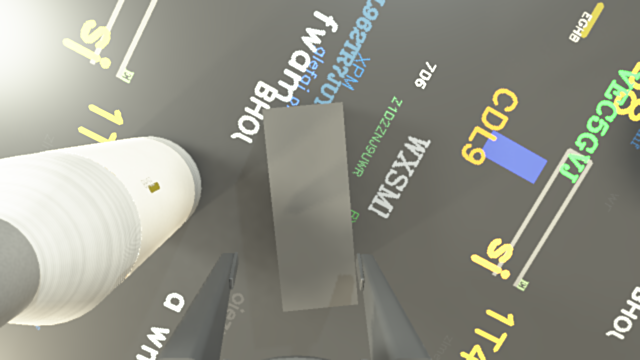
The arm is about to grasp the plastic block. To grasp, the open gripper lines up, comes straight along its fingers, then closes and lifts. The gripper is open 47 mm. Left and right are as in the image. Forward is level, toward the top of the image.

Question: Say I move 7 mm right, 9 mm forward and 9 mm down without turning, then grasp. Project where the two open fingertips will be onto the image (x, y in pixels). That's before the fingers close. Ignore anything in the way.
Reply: (258, 229) and (371, 231)

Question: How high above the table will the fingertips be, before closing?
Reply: 52 mm

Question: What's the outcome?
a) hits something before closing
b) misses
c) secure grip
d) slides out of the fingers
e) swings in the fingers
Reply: b

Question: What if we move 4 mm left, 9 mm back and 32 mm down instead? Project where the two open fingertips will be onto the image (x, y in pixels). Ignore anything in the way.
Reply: (239, 254) and (339, 255)

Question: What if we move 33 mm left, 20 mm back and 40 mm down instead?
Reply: (181, 272) and (278, 272)
